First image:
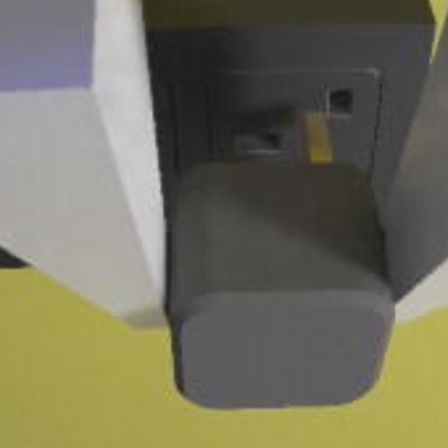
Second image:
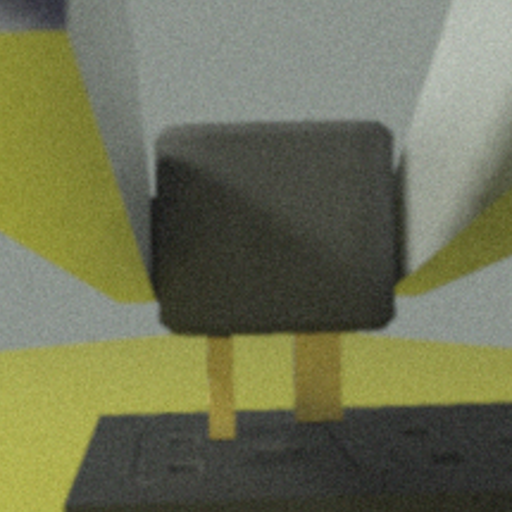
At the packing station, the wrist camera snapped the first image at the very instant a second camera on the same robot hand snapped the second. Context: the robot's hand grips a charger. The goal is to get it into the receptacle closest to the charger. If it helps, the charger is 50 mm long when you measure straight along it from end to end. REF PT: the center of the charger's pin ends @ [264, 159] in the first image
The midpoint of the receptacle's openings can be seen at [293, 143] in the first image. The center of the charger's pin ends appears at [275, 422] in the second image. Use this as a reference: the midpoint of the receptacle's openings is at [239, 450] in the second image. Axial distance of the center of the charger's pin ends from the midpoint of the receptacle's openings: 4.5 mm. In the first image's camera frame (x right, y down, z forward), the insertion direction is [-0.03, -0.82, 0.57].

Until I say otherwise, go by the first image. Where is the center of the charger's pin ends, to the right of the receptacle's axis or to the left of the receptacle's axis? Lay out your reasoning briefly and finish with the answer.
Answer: Leading end at [264, 159], receptacle at [293, 143]
Gap along the axis ≈ 4.5 mm
Pushed straight in, it lands at [263, 145]
Its miss has a component of 29.4 px left
Scale that way ≈ 4.66 px/mm
Offset = 29.4 / 4.66 = 6.3 mm
=> left
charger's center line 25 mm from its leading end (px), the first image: [272, 251]
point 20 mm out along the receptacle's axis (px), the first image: [300, 212]
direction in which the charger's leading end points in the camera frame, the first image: [-0.03, -0.82, 0.57]
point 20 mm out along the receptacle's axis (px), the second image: [237, 335]
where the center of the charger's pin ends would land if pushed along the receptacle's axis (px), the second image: [275, 448]
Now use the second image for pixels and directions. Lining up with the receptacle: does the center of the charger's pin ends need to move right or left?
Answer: left
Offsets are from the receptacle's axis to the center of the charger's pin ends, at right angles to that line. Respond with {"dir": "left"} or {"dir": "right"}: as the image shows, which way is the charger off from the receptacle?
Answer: {"dir": "right"}
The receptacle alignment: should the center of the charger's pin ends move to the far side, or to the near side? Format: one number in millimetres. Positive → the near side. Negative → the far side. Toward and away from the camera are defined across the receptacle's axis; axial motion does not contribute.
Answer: 0.8
